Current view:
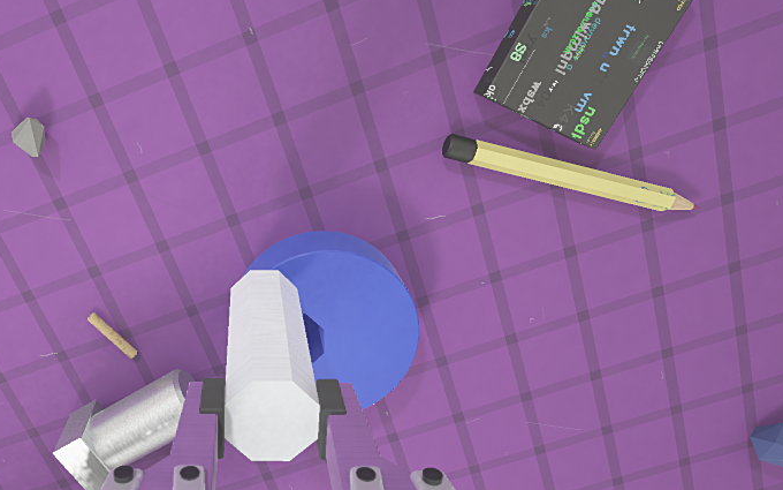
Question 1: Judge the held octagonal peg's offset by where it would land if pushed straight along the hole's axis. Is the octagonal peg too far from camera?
No
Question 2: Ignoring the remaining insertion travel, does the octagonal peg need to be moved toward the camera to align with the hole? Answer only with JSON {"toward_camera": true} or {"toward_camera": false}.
{"toward_camera": false}
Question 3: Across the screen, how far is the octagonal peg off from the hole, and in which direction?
10.3 mm to the left
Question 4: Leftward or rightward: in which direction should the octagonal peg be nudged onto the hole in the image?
Rightward
